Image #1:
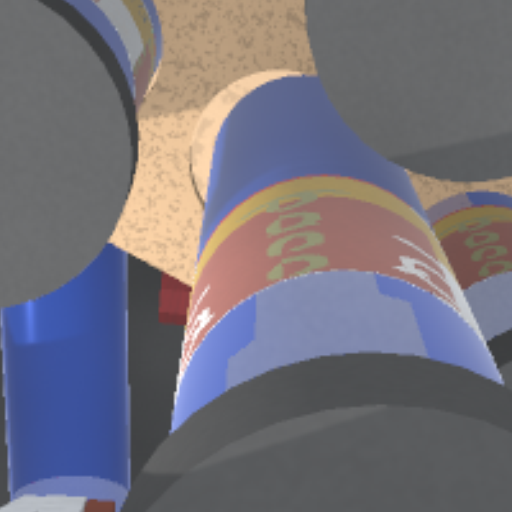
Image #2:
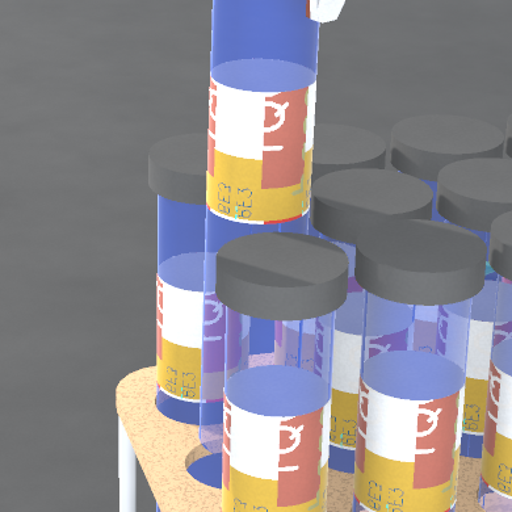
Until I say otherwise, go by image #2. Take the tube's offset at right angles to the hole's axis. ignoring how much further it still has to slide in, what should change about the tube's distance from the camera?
make it farther
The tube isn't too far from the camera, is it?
No, it isn't.
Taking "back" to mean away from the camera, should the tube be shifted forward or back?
back
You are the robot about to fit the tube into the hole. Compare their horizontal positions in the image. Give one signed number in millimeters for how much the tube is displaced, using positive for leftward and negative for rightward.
-3.2 mm
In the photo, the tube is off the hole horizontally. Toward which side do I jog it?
The left side
